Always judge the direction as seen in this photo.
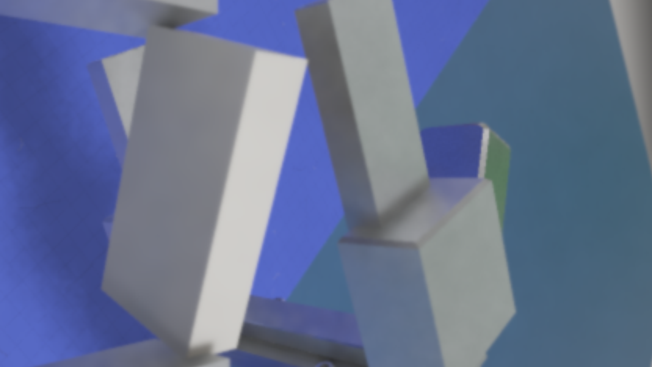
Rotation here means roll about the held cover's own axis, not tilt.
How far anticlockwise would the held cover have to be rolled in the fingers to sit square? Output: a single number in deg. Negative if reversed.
+21
